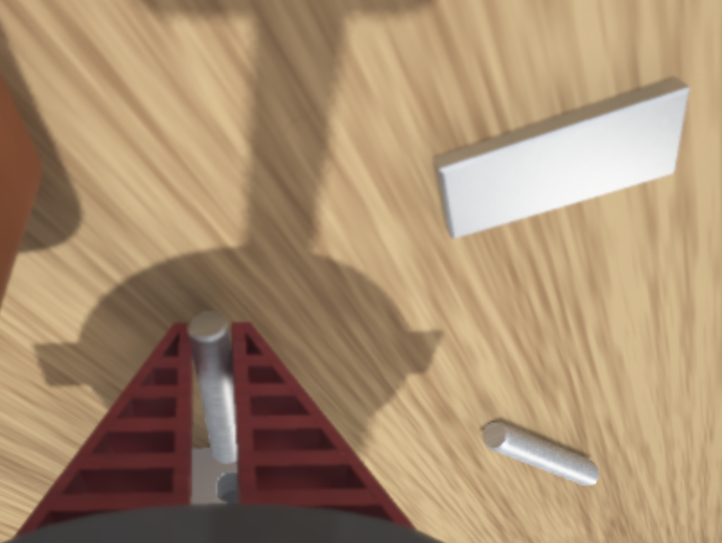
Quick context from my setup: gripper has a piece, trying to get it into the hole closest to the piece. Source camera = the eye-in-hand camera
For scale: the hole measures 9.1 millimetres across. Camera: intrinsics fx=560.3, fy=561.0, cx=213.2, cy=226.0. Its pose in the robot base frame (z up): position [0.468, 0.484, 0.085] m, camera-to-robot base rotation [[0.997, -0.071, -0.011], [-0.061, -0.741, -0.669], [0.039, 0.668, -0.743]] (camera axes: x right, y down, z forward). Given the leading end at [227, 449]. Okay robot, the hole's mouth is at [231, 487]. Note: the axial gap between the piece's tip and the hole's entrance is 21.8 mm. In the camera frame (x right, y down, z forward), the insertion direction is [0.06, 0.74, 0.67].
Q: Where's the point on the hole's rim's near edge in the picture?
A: [233, 503]

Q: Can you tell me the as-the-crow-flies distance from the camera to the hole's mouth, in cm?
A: 18.2 cm

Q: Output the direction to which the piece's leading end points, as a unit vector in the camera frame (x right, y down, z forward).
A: [0.10, 0.78, 0.61]

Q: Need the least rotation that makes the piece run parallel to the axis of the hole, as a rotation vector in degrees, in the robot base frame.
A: [4, 0, -2]

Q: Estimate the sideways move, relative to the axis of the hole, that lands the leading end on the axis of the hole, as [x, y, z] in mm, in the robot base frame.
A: [0.3, 0.0, 0.8]

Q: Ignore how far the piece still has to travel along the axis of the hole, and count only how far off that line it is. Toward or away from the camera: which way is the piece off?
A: Away from the camera

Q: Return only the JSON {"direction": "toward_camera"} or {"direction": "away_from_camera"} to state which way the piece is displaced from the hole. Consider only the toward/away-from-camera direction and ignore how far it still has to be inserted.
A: {"direction": "away_from_camera"}

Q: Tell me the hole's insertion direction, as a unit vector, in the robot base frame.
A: [0.00, -1.00, 0.00]

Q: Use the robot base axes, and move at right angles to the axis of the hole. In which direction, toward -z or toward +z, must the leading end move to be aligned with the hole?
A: +z

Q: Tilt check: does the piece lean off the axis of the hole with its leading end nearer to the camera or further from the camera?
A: Nearer

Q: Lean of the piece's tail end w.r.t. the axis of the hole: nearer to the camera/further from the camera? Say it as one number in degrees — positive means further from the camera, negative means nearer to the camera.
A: 4.2
